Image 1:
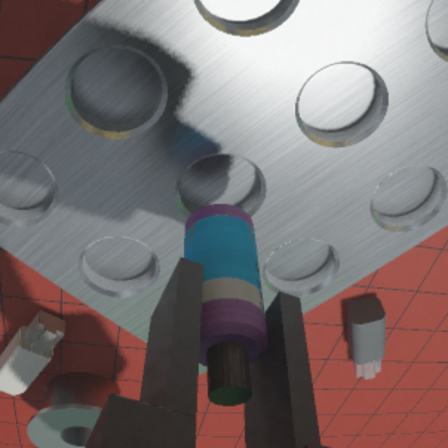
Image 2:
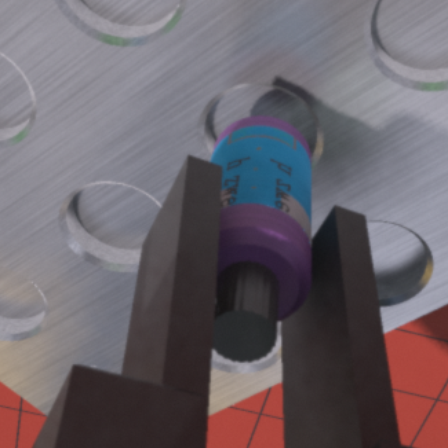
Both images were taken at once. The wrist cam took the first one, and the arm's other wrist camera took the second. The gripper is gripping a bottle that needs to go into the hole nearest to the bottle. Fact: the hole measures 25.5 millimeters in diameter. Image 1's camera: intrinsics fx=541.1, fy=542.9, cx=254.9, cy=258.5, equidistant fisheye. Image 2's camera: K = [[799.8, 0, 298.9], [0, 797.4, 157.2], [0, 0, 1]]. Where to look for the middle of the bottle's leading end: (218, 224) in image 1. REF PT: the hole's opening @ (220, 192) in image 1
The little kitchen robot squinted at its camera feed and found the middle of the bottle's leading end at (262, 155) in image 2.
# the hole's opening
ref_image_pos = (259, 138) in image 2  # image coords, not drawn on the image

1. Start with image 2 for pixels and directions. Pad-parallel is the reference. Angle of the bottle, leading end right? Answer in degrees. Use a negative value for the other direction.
7
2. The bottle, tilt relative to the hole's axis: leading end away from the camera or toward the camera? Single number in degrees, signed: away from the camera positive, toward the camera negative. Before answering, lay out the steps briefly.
Leading end at (262, 155)
50 mm back along its center line: (245, 310)
If it were straight, that would be at (229, 332)
The difference has a component of 23.0 px toward the camera
At about 4.56 px/mm, that's 23.0 / 4.56 = 5.0 mm
Its rear end leans asin(5.0 / 50) = 6° that way, so its leading end points away from the camera
Final answer: 6
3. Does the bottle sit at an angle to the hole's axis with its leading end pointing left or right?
Left
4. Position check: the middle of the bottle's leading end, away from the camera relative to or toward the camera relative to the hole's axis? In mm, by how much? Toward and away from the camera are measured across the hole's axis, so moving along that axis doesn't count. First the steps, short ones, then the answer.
Image 2: leading end at (262, 155), hole at (259, 138)
Image 1: leading end at (218, 224), hole at (220, 192)
Let g be the gap along the axis, d the offset away from image 2's camera, and s the offset to the right in image 2
s ≈ 1.2 mm
In image 2 it looks 3.3 mm out along the axis: 0.55 g + 0.84 d = 3.3
In image 1 it looks 9.3 mm out along the axis: 0.58 g - 0.78 d - 0.22 s = 9.3
Solving: g = 11.6 mm, d = -3.7 mm
Final answer: Toward, 3.7 mm
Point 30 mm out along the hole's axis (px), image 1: (231, 258)
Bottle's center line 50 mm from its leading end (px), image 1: (228, 373)
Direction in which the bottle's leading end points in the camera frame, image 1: [-0.09, -0.74, 0.67]
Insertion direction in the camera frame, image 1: [-0.14, -0.67, 0.73]
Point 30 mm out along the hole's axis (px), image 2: (243, 222)
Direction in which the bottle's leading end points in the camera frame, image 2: [0.01, -0.48, 0.88]
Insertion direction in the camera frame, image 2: [0.06, -0.56, 0.83]
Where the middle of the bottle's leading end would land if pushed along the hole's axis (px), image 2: (267, 126)
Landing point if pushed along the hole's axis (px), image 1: (215, 201)
